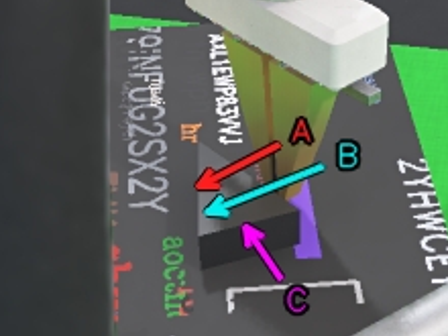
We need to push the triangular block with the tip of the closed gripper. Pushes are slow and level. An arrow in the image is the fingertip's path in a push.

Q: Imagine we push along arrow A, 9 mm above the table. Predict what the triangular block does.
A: It slides, and turns counterclockwise by about 25° (seen from above).

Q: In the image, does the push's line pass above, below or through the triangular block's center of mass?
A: Above it

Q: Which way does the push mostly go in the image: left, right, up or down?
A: left

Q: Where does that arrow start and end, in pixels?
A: From (277, 145) to (199, 186)
